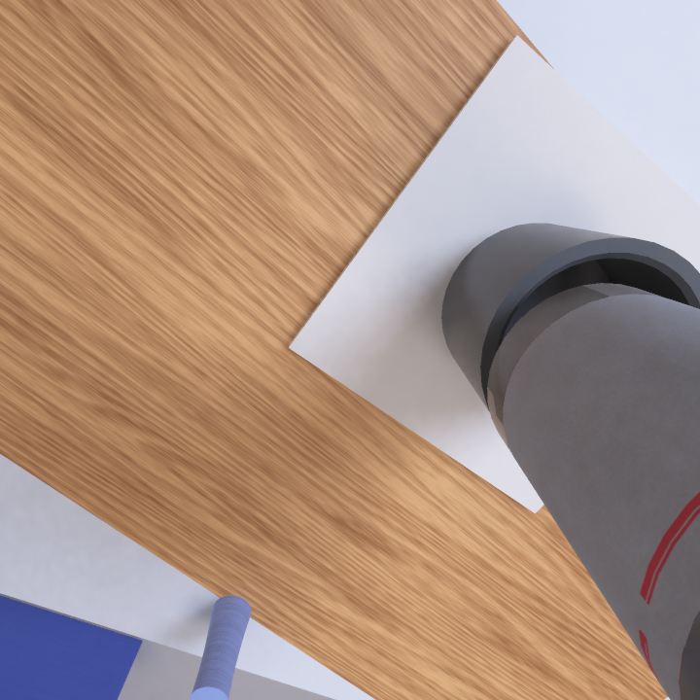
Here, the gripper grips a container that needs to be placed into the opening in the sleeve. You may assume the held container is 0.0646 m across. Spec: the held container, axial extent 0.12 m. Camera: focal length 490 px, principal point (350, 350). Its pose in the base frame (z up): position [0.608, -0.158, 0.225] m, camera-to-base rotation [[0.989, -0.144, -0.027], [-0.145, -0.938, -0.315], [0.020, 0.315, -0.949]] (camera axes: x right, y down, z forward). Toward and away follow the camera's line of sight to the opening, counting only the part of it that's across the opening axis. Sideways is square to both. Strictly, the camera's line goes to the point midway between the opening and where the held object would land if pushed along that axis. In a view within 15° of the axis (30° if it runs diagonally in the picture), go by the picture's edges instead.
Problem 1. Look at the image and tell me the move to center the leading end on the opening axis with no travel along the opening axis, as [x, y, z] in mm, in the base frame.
[8.3, 3.7, 0.0]
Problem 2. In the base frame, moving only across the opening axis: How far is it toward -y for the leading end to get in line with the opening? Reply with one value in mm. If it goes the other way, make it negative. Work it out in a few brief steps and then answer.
Move toward the bottom of the picture ≈ -8.3 mm, along [-0.68, -0.73, 0.00]
Move further from the camera ≈ 3.6 mm, along [0.73, -0.68, 0.00]
y: -8.3 × -0.73 + 3.6 × -0.68 = 3.6 mm
=> -3.6
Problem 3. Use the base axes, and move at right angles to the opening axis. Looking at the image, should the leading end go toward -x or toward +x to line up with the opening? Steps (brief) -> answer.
Move toward the bottom of the picture ≈ -8.3 mm, along [-0.68, -0.73, 0.00]
Move further from the camera ≈ 3.6 mm, along [0.73, -0.68, 0.00]
x: -8.3 × -0.68 + 3.6 × 0.73 = 8.3 mm
=> +x
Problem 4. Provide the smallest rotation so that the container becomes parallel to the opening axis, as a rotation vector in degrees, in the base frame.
[0, 0, 0]
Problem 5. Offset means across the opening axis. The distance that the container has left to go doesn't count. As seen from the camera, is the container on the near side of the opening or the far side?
near
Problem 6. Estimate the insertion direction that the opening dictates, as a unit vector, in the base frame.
[0.00, 0.00, -1.00]
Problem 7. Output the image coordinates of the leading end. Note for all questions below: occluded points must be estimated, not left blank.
(585, 380)
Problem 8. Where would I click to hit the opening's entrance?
(599, 359)
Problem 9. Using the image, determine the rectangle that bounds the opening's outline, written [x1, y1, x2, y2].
[500, 259, 699, 446]
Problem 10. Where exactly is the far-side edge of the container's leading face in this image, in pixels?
(650, 427)
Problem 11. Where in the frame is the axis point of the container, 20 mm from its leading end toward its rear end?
(618, 407)
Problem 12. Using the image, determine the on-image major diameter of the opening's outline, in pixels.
210
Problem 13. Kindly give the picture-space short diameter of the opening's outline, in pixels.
175
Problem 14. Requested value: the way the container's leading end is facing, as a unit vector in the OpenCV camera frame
[-0.02, -0.32, 0.95]
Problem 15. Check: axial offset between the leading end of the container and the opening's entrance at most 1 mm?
No
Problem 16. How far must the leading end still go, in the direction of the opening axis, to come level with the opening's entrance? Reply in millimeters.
7.4 mm
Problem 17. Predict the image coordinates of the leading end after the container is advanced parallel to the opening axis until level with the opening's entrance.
(574, 372)
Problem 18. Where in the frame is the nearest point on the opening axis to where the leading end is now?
(610, 366)
